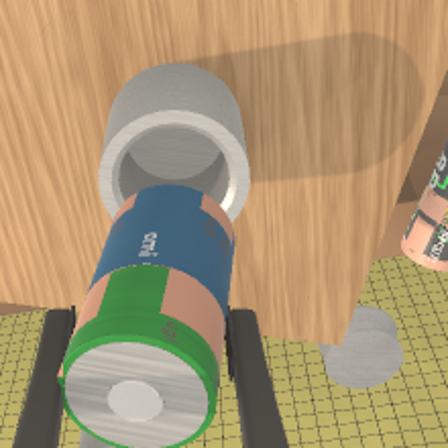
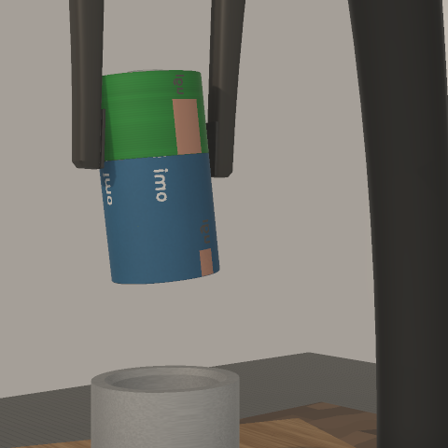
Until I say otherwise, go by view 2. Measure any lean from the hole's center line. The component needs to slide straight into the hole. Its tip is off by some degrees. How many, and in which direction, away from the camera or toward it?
3 degrees, away from the camera.

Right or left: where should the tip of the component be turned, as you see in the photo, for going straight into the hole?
left

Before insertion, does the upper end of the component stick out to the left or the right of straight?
left
